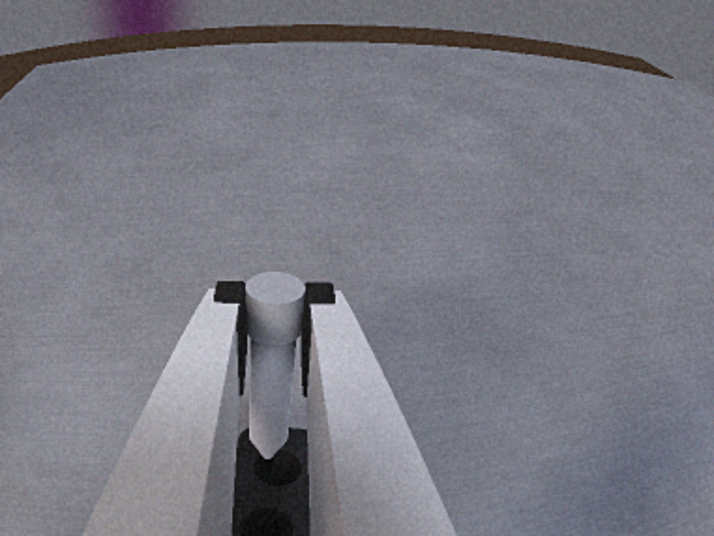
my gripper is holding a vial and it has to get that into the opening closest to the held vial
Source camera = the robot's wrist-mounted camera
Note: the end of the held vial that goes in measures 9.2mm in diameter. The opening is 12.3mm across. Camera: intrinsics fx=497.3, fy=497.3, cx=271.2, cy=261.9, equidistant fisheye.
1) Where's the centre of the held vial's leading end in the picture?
(267, 455)
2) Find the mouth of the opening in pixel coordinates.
(277, 466)
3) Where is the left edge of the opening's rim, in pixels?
(253, 466)
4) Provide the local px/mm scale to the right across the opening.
3.9
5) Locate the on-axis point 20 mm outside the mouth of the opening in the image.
(278, 414)
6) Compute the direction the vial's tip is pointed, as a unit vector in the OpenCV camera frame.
[-0.03, 0.87, 0.50]
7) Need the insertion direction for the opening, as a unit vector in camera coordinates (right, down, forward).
[-0.01, 0.88, 0.48]
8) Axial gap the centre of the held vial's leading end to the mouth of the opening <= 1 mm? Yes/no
No
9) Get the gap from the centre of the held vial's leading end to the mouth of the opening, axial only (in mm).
7.0 mm
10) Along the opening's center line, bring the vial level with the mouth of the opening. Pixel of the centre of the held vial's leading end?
(267, 472)
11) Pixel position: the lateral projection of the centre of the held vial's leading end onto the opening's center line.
(277, 449)
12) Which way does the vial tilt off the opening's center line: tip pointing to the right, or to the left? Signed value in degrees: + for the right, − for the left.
-1
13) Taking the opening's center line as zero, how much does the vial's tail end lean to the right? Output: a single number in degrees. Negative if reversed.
1
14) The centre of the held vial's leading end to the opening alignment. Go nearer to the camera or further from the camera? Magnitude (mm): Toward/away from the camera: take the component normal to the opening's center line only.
Further, 1.9 mm
